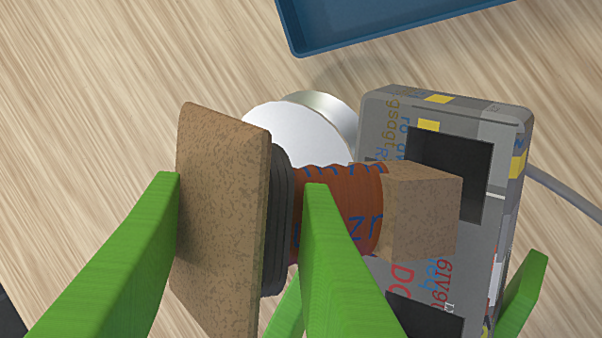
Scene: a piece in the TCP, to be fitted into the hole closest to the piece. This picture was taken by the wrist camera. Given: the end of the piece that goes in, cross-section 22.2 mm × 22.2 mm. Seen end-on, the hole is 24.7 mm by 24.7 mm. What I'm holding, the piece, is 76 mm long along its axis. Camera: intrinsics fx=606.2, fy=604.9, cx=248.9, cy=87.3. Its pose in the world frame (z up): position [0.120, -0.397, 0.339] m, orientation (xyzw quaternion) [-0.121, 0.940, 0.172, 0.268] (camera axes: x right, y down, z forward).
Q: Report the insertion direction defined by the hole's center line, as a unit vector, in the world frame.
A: [-0.01, 0.15, -0.99]
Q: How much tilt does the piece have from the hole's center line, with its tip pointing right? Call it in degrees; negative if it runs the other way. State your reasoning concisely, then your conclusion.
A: Tip at (432, 204)
50 mm back along its center line: (285, 217)
If it were straight, that would be at (370, 266)
The difference has a component of 100.9 px left
At about 3.87 px/mm, that's 100.9 / 3.87 = 26.1 mm
Its rear end leans asin(26.1 / 50) = 31° that way, so its tip points right
So: +31
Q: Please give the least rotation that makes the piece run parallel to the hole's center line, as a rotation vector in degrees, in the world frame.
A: [3, -31, -5]
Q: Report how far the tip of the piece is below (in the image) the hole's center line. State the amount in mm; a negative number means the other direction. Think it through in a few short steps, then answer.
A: Tip at (432, 204), hole at (443, 174)
Gap along the axis ≈ 9.2 mm
Pushed straight in, it lands at (440, 196)
Its miss has a component of 22.4 px toward the bottom of the picture
Scale that way ≈ 3.15 px/mm
Offset = 22.4 / 3.15 = 7.1 mm
So: +7.1
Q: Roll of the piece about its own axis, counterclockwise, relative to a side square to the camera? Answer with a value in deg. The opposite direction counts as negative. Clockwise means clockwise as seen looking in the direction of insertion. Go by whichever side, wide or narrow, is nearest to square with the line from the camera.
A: -19
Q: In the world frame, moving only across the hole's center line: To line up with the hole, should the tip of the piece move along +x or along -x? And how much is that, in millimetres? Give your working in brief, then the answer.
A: Move right ≈ 0.7 mm, along [-0.97, -0.25, -0.03]
Move toward the bottom of the picture ≈ -7.1 mm, along [-0.25, 0.96, 0.15]
x: 0.7 × -0.97 + -7.1 × -0.25 = 1.1 mm
So: +x, 1.1 mm
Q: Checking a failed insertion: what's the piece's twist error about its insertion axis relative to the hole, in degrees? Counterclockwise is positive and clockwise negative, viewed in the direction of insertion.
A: 5°
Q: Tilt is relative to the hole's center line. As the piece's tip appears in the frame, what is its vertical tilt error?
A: Tip tilted down
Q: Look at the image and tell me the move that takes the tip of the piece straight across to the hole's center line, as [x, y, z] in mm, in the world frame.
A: [1.1, -7.0, -1.1]
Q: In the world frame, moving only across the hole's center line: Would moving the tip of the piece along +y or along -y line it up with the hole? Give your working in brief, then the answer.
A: Move right ≈ 0.7 mm, along [-0.97, -0.25, -0.03]
Move toward the bottom of the picture ≈ -7.1 mm, along [-0.25, 0.96, 0.15]
y: 0.7 × -0.25 + -7.1 × 0.96 = -7.0 mm
So: -y
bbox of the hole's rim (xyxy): [399, 127, 492, 223]
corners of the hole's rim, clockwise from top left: (409, 127), (492, 144), (479, 223), (399, 201)
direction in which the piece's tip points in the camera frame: [0.89, 0.02, 0.45]
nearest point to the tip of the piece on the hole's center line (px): (435, 181)
